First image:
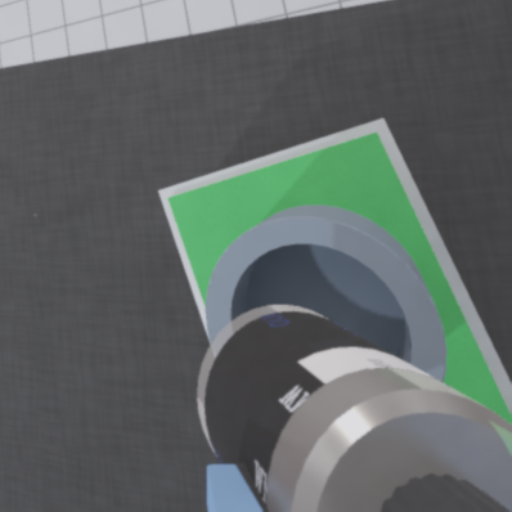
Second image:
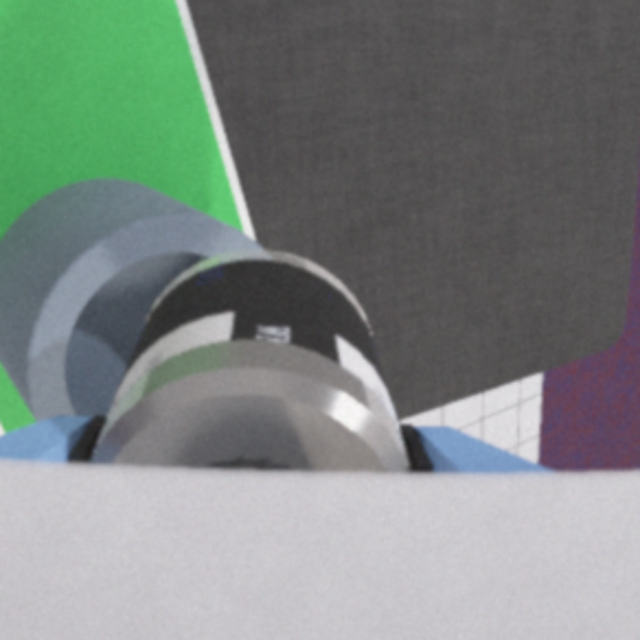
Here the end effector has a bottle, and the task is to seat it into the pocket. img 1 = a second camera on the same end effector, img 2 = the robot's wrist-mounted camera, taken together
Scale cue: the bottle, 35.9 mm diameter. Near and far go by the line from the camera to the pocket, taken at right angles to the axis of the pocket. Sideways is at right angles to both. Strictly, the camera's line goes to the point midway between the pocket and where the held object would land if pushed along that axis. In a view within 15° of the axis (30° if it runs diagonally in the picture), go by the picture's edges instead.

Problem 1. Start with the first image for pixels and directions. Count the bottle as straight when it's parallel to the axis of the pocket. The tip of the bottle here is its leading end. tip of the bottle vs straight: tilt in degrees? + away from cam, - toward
+11.2°
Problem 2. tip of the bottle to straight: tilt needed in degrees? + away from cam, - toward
-11.2°
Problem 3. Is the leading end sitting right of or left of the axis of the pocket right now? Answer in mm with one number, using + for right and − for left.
-1.9
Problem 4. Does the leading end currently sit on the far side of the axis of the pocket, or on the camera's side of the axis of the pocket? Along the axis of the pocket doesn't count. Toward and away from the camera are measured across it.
Far side
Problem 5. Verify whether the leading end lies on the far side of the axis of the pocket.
Yes
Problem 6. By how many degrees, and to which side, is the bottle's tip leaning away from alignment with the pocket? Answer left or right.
26.8 degrees, left
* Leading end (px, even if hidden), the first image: (282, 394)
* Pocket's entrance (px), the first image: (314, 328)
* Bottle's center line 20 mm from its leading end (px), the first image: (330, 442)
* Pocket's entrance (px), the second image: (169, 358)
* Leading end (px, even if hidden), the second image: (256, 358)
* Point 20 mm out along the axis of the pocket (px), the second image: (218, 401)
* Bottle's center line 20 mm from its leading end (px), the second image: (254, 414)
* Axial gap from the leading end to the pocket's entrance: 23.3 mm
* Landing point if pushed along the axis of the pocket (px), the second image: (195, 313)
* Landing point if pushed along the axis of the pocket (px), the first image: (294, 359)
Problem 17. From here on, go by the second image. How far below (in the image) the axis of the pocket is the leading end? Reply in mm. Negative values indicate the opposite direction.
-9.0
